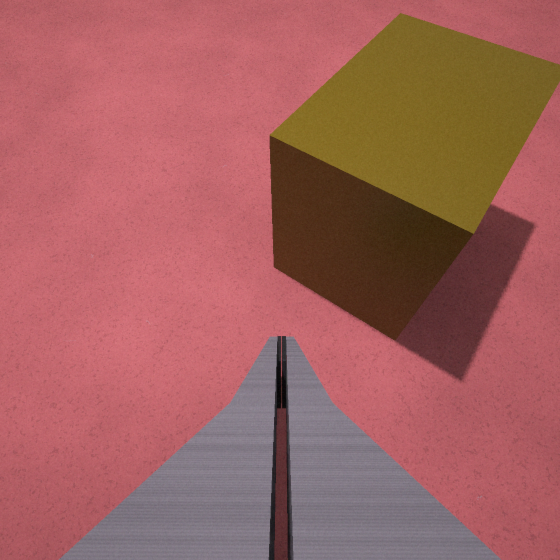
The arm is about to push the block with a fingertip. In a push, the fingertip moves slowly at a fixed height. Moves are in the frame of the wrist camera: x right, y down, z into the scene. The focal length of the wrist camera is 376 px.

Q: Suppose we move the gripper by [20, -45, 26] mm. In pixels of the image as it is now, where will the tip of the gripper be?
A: [331, 231]

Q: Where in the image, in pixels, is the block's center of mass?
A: [397, 182]

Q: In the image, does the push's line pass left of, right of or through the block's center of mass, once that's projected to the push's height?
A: Left of it

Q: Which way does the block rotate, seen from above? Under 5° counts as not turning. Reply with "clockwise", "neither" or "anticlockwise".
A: clockwise

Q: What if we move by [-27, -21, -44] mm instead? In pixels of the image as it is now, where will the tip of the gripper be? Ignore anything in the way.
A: [154, 304]
